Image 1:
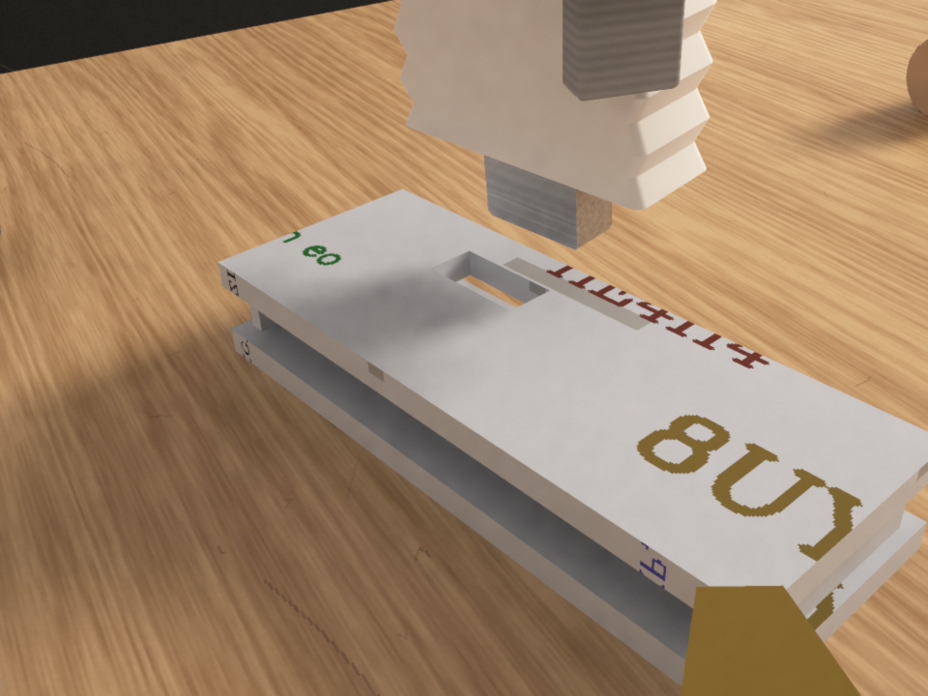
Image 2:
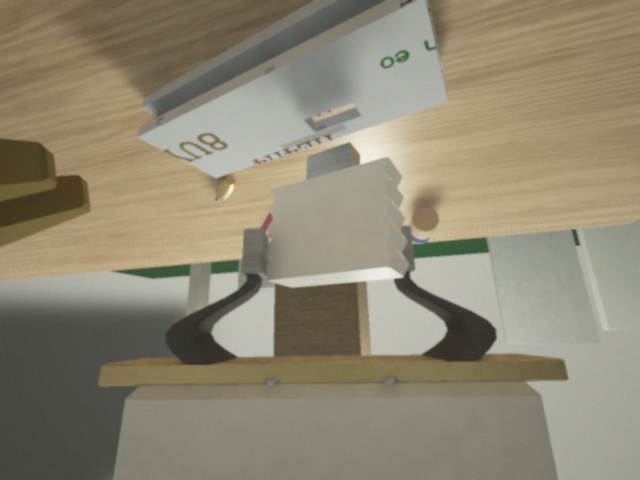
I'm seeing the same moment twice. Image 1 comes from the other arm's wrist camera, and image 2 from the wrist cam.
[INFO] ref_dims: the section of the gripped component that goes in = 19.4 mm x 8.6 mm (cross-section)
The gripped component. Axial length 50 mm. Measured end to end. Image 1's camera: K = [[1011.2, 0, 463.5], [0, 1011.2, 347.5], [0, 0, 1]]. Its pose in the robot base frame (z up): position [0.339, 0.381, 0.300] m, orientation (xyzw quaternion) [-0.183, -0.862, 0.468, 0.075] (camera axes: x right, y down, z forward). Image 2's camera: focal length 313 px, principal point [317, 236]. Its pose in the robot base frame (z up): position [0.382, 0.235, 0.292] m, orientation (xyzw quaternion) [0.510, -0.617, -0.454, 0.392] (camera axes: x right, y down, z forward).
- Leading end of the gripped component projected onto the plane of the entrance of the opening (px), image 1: [548, 268]
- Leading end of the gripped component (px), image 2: [333, 154]

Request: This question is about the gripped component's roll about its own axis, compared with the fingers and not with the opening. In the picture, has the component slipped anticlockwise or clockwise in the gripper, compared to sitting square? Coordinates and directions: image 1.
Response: anticlockwise

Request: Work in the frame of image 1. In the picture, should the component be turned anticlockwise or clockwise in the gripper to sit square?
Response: clockwise
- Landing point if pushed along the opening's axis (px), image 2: [332, 134]
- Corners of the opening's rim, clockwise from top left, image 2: [303, 120], [352, 101], [361, 116], [315, 132]
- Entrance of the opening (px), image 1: [488, 279]

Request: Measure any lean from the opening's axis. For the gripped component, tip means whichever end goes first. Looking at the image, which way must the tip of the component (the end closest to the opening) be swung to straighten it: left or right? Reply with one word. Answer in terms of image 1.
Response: left
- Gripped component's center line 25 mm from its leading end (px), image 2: [332, 211]
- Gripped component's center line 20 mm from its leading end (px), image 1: [544, 107]
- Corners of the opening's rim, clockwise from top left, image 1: [430, 268], [469, 250], [550, 290], [510, 310]
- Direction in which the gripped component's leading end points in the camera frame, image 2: [0.02, -0.94, 0.33]

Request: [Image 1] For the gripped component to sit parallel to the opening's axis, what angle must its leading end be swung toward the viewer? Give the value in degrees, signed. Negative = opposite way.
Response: 3

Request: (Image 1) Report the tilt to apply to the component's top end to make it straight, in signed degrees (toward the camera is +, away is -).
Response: -3°
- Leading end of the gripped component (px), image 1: [548, 221]
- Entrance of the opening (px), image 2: [332, 118]
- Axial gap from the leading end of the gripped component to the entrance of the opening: 9 mm

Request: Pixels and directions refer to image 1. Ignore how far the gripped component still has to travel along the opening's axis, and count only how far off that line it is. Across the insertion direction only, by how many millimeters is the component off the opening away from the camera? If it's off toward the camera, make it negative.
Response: +3 mm
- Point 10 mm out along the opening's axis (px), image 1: [486, 225]

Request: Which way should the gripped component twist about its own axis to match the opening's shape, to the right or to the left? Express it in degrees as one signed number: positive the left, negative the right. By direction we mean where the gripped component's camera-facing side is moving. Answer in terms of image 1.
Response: 3

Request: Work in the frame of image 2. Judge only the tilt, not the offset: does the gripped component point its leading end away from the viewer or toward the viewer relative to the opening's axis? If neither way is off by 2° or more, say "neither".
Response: Away

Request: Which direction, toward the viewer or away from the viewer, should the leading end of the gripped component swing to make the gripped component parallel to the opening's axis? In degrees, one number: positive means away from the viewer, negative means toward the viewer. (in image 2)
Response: -3
